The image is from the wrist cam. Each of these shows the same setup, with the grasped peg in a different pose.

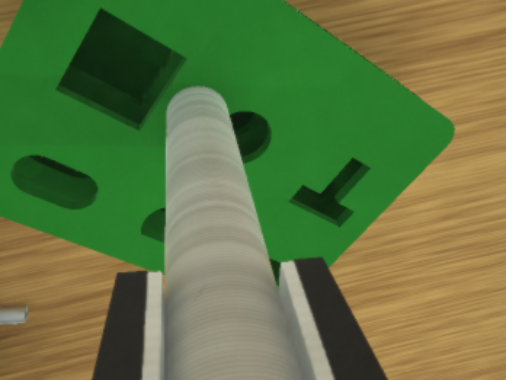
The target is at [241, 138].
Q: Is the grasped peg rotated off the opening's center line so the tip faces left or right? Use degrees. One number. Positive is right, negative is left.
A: +3
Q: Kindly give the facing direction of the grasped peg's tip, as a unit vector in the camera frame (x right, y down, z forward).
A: [-0.08, -0.46, 0.88]

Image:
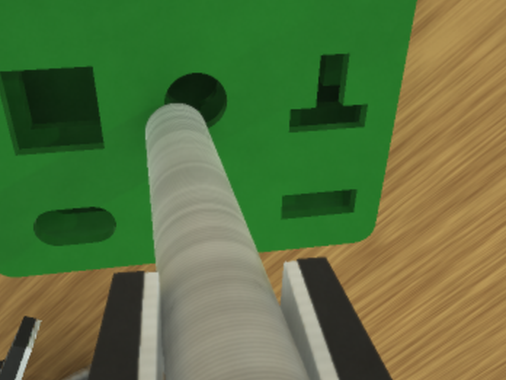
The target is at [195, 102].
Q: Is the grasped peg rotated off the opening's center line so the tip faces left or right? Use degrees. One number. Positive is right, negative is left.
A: -3
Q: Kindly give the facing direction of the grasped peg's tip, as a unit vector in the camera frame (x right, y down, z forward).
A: [-0.16, -0.39, 0.91]
